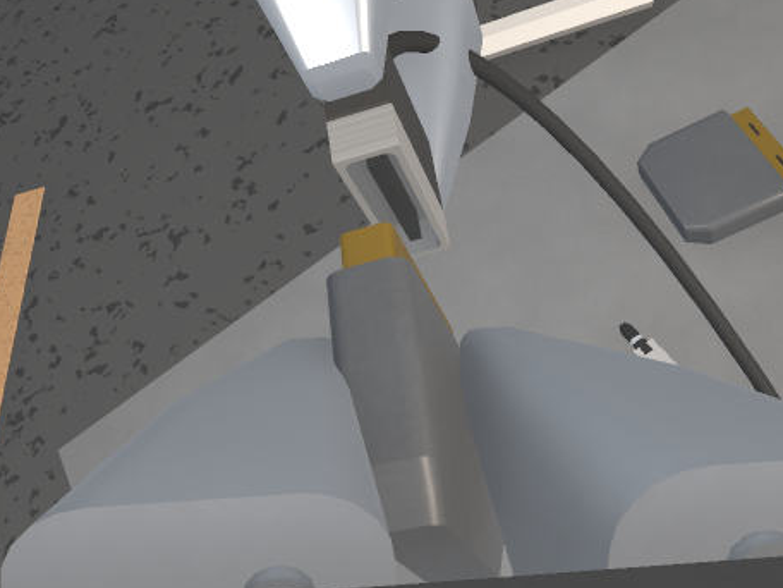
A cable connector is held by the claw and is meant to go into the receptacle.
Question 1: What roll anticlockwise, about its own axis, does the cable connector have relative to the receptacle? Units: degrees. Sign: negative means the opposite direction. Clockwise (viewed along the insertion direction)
1
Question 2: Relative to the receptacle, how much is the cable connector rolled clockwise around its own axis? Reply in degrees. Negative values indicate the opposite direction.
-1
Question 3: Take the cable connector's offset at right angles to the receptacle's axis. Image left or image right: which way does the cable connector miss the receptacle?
Image left
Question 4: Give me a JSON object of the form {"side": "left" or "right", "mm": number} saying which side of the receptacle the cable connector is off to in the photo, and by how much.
{"side": "left", "mm": 1}
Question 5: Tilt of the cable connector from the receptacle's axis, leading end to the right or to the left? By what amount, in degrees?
right, 1°
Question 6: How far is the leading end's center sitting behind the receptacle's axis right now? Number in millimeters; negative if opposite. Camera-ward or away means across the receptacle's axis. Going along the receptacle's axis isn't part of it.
-13
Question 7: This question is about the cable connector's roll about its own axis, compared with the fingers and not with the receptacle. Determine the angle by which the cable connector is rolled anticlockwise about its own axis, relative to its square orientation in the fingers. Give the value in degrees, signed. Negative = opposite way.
22
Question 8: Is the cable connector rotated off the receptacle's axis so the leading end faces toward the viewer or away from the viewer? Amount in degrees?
away, 6°
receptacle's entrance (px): [397, 210]
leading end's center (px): [401, 287]
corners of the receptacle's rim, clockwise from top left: [343, 165], [393, 151], [442, 246], [401, 257]
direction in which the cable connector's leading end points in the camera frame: [-0.08, -0.84, 0.54]
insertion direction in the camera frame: [-0.11, -0.88, 0.46]
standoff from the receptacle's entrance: 20 mm
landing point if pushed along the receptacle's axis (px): [381, 169]
